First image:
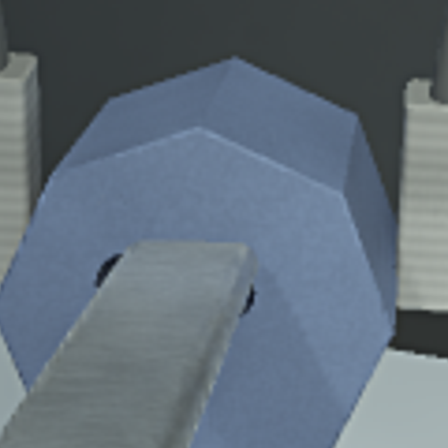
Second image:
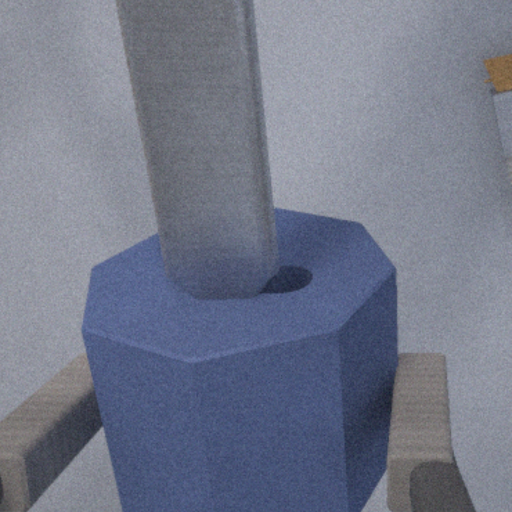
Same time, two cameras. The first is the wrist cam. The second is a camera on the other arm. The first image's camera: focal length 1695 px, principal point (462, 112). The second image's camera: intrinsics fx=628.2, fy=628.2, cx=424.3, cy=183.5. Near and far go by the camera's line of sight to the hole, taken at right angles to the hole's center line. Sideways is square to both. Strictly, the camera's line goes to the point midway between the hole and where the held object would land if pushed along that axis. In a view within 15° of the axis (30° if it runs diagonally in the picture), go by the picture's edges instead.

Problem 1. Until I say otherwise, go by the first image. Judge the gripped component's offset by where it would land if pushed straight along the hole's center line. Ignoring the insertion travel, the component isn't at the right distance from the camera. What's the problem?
It's too close to the camera.
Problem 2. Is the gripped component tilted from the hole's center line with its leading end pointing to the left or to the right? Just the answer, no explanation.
Right
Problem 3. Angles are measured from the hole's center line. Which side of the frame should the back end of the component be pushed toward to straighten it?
Right
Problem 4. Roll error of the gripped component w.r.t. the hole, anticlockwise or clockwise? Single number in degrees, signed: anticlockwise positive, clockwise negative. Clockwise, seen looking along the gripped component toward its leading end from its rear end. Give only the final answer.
+2
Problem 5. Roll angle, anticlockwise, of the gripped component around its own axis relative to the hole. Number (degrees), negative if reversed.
+2
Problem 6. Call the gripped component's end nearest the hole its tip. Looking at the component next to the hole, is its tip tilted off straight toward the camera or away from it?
Its tip is tilted off away from the camera.
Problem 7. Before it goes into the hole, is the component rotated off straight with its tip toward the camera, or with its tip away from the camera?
It's rotated with its tip away from the camera.
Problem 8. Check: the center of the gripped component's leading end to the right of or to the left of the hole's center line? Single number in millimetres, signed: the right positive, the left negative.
+0.6
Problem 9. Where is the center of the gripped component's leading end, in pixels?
(195, 254)
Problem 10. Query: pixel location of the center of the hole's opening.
(175, 288)
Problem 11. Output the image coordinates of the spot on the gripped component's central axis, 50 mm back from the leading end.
(117, 400)
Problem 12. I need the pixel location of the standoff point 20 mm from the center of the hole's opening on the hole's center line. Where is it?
(148, 350)
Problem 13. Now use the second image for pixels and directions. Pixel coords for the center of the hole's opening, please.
(250, 279)
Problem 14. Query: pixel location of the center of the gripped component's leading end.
(226, 292)
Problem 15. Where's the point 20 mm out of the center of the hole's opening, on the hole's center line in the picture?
(237, 159)
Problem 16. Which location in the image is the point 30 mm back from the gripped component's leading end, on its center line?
(199, 102)
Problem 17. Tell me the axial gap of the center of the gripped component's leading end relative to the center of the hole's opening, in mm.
0.3 mm
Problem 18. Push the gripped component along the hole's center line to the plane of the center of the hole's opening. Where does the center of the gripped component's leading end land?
(226, 294)
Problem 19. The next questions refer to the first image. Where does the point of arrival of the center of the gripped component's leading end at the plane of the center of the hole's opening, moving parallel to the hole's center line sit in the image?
(195, 253)
